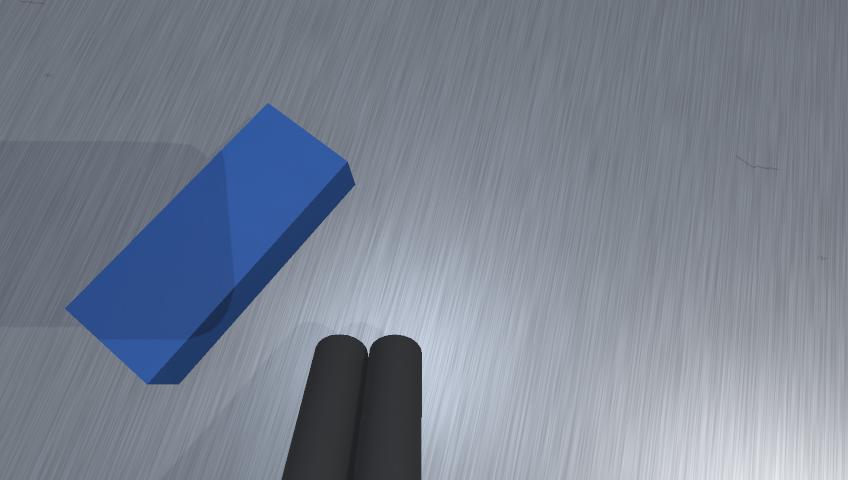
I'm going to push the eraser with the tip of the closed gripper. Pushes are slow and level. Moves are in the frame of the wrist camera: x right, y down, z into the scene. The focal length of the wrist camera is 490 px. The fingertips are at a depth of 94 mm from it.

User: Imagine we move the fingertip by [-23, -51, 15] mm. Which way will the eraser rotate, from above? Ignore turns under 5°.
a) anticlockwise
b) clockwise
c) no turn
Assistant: a

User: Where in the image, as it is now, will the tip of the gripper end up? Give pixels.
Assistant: [273, 110]

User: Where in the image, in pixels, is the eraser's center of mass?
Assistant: [224, 240]

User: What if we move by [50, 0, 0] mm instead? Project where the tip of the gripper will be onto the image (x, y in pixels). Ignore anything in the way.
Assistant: [633, 358]
